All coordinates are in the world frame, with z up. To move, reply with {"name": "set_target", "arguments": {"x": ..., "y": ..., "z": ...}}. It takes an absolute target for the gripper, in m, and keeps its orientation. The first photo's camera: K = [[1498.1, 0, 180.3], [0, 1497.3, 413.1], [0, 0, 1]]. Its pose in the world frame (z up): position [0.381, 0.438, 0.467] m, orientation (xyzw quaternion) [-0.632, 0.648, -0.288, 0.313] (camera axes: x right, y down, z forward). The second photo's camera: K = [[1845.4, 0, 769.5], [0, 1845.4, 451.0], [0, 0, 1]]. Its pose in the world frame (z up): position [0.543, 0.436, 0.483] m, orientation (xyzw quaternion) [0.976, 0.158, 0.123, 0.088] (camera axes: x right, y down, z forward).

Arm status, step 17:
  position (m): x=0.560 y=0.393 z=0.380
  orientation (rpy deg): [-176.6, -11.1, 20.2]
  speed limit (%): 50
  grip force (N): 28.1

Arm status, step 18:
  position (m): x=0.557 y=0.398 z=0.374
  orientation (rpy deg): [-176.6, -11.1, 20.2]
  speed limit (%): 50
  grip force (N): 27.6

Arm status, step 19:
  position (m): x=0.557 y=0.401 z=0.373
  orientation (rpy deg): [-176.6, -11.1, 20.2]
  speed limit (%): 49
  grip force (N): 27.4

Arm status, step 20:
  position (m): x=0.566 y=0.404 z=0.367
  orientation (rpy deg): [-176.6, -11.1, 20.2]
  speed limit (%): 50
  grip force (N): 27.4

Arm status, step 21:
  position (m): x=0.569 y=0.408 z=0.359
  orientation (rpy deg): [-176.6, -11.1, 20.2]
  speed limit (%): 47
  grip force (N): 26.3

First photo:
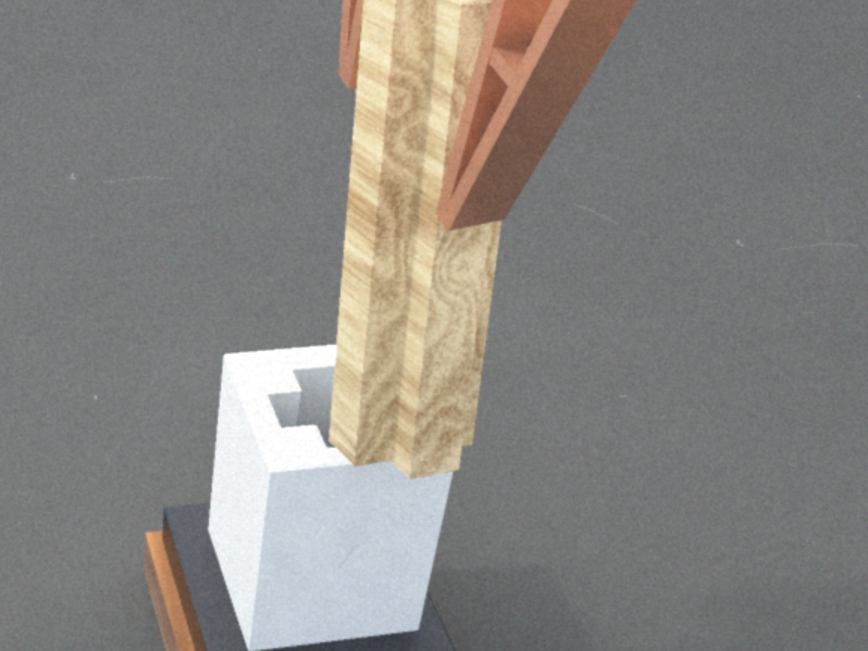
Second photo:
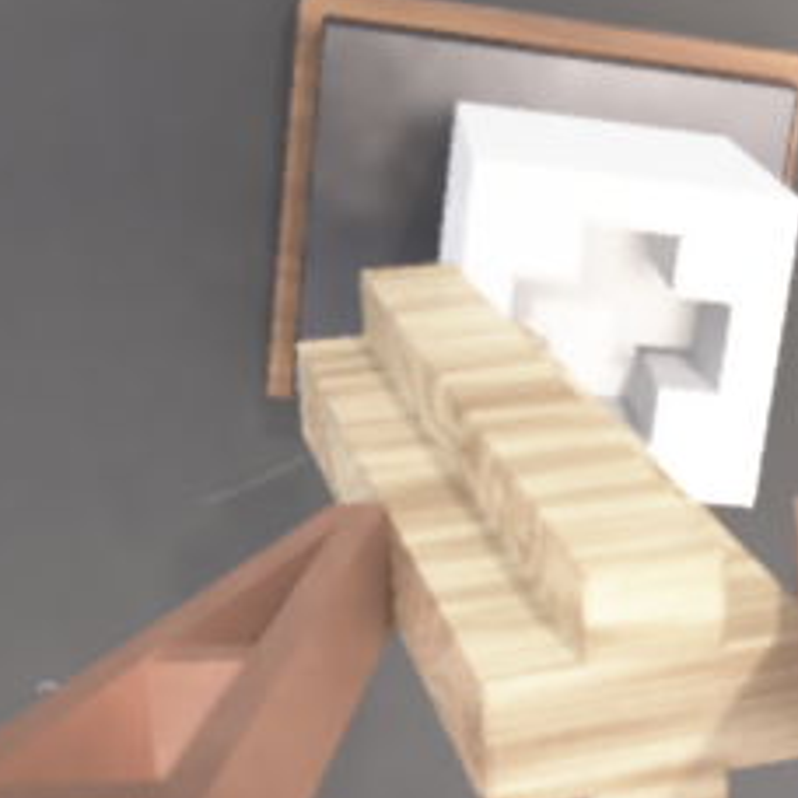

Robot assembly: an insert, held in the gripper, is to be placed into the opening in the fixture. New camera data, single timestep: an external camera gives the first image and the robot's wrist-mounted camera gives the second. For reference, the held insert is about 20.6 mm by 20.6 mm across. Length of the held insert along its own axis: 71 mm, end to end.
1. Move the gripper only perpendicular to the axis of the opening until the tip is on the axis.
{"name": "set_target", "arguments": {"x": 0.587, "y": 0.416, "z": 0.359}}
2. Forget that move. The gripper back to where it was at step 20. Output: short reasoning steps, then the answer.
Now at x=0.569 y=0.408 z=0.359
Move by x=-0.003 y=-0.004 z=0.008
x: 0.569 - 0.003 = 0.566
y: 0.408 - 0.004 = 0.404
z: 0.359 + 0.008 = 0.367
Answer: {"name": "set_target", "arguments": {"x": 0.566, "y": 0.404, "z": 0.367}}
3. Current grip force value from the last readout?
26.3 N
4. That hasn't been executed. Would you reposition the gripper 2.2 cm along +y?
{"name": "set_target", "arguments": {"x": 0.569, "y": 0.430, "z": 0.359}}
